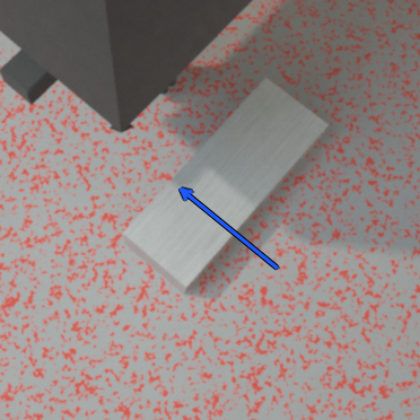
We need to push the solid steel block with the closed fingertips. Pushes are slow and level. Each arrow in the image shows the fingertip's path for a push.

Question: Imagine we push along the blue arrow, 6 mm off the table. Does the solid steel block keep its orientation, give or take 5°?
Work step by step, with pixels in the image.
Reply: The push goes from [276, 267] to [181, 189].
In the image, it goes mostly left.
The center of mass is at [225, 185].
The push's line passes below the center of mass.
Pushing left, below the center of mass, turns it clockwise.
Answer: No.
